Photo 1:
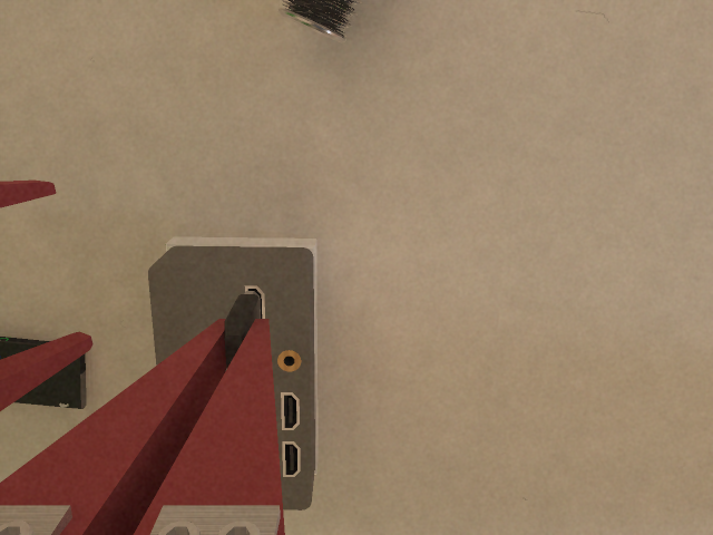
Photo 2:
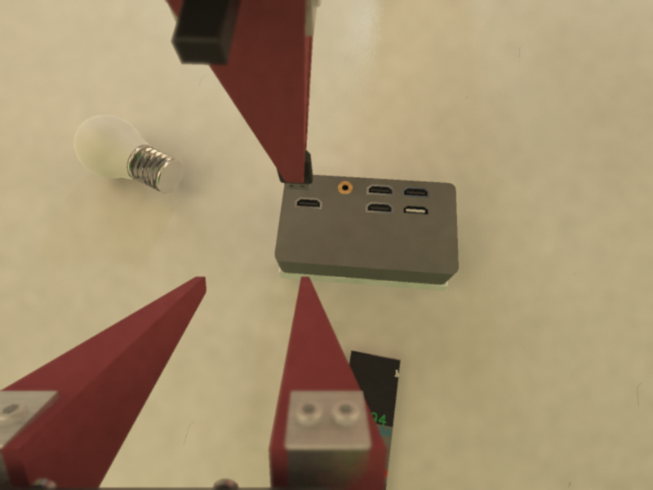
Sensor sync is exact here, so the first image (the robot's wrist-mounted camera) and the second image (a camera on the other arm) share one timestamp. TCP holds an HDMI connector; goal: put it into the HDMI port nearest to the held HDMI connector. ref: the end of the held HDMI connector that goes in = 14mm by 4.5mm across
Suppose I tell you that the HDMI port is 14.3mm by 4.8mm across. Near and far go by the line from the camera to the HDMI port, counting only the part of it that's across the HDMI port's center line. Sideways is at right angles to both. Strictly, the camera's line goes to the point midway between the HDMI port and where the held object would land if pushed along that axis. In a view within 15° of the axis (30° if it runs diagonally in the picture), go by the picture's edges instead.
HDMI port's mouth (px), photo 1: (255, 307)
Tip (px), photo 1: (253, 309)
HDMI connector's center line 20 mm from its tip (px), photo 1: (243, 333)
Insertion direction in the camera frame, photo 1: [0.00, -0.30, 0.95]
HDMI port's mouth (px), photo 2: (308, 203)
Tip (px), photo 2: (298, 186)
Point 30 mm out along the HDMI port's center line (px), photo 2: (304, 177)
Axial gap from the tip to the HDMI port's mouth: 1.59 cm
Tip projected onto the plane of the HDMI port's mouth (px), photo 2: (300, 199)
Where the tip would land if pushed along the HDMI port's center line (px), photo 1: (260, 293)

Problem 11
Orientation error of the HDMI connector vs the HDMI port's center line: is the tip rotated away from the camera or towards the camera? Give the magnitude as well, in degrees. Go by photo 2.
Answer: 0°

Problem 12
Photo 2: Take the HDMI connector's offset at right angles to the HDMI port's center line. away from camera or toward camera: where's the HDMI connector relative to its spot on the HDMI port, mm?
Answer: away from camera, 3.5 mm
